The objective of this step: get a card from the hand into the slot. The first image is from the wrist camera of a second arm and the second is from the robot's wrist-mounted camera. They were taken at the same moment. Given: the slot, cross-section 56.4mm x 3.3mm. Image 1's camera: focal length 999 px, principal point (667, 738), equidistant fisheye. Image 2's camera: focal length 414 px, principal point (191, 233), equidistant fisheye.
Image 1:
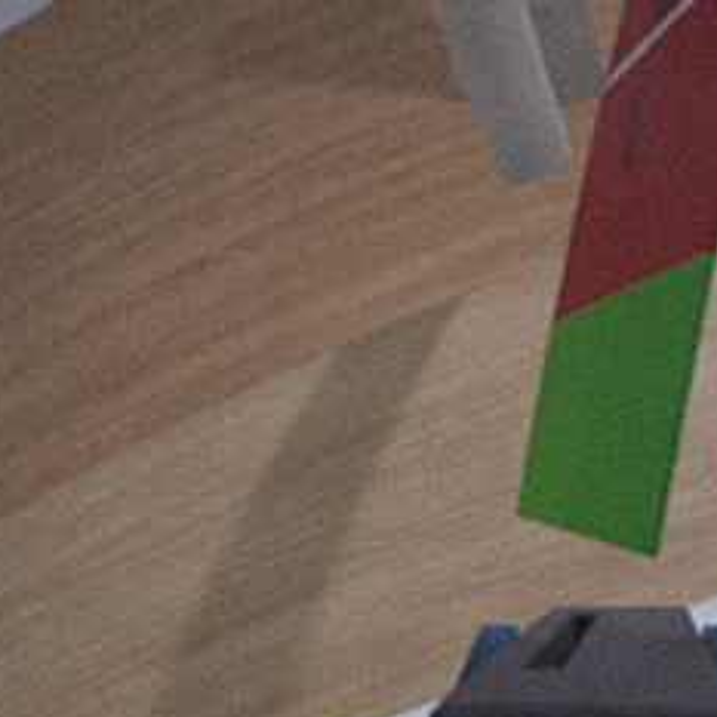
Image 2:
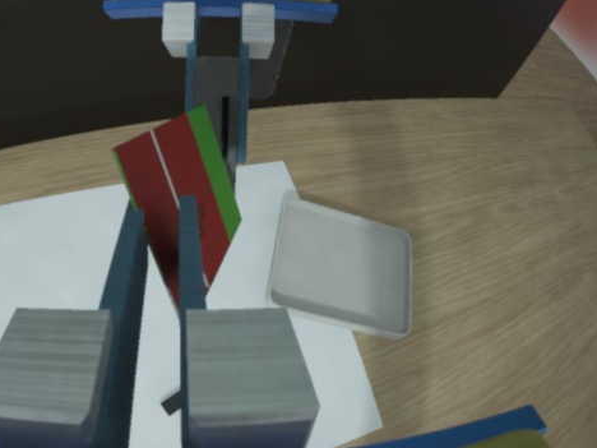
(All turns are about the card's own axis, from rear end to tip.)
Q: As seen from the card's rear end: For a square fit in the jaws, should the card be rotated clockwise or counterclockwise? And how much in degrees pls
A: Clockwise, 19.8°

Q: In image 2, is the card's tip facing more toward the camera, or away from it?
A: Away
